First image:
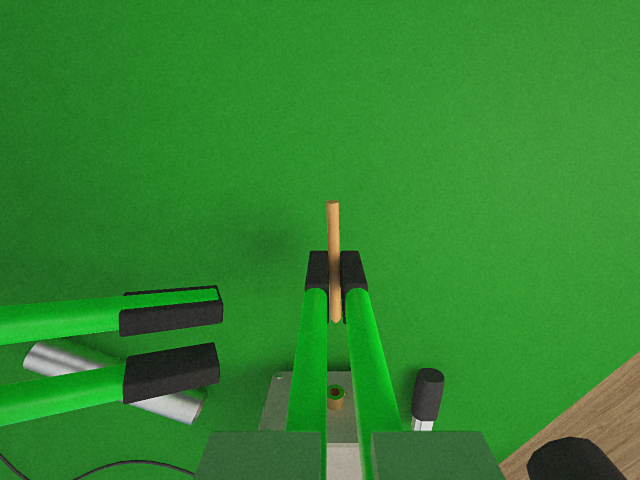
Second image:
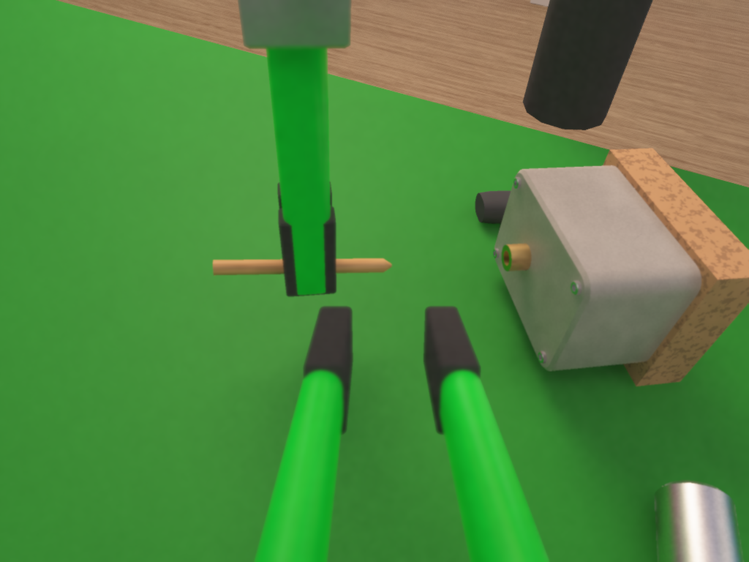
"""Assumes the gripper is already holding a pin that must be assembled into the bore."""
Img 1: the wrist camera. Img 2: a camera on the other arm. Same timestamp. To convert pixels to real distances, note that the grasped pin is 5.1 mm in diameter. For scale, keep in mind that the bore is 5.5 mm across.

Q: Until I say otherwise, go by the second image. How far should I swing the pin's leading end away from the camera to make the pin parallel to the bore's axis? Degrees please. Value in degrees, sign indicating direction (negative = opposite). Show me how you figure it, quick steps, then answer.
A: If it were straight, the pin would be seen about 80° from end-on
It's seen about 75° from end-on
Its tail end leans 80 - 75 = 5° nearer to the camera, so its leading end points further from the camera
Final answer: -5

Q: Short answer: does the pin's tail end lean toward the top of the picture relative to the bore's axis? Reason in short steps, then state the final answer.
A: Leading end at [391, 265]
50 mm back along its center line: [249, 267]
If it were straight, that would be at [250, 274]
The difference has a component of 7.2 px toward the top of the picture
At about 2.9 px/mm, that's 7.2 / 2.9 = 2.5 mm
Its tail end leans asin(2.5 / 50) = 3° that way, so its leading end points toward the bottom of the picture
Final answer: Yes
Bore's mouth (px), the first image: [334, 391]
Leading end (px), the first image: [335, 322]
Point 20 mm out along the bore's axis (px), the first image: [335, 361]
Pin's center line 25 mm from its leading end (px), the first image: [334, 279]
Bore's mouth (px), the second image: [506, 258]
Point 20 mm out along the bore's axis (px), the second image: [454, 261]
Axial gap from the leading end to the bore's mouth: 43.9 mm
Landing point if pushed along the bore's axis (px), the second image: [506, 257]
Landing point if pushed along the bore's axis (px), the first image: [335, 391]

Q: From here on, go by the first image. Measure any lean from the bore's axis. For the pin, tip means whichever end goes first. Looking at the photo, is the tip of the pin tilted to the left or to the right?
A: To the right.

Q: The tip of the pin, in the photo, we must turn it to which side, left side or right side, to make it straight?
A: left
